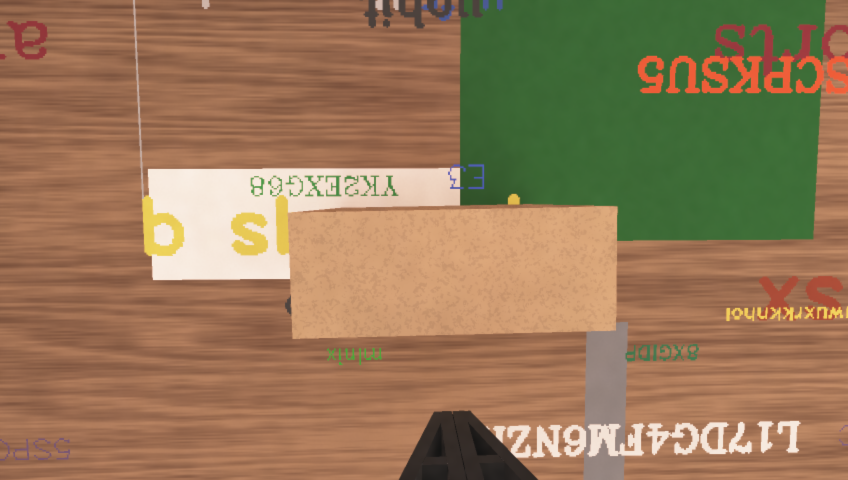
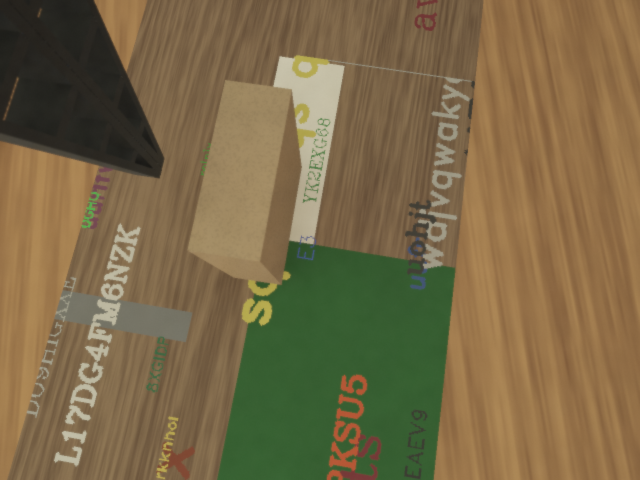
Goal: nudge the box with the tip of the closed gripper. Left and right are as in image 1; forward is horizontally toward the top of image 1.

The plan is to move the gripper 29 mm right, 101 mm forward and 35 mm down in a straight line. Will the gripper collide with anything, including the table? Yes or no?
Yes
